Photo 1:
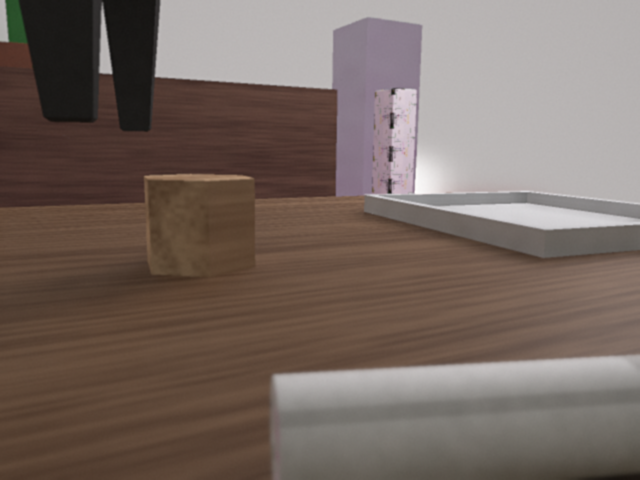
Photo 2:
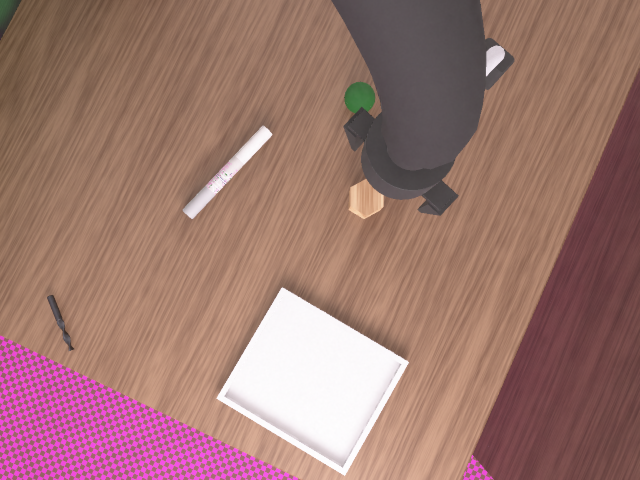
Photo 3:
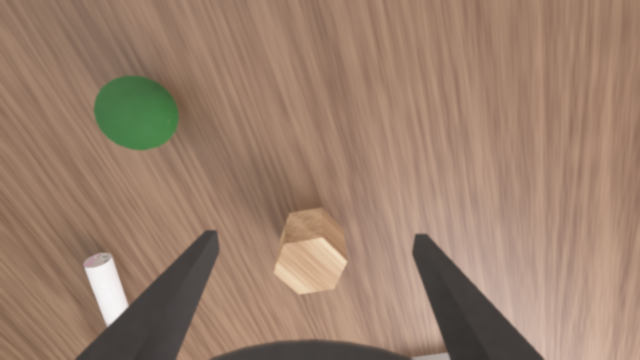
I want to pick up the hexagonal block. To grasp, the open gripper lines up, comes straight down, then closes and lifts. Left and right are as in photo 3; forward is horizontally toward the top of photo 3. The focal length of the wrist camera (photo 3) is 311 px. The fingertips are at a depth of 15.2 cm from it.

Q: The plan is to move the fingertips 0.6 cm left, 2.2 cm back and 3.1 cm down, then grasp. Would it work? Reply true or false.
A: true

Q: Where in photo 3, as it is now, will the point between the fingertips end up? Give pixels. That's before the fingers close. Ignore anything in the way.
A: [307, 241]
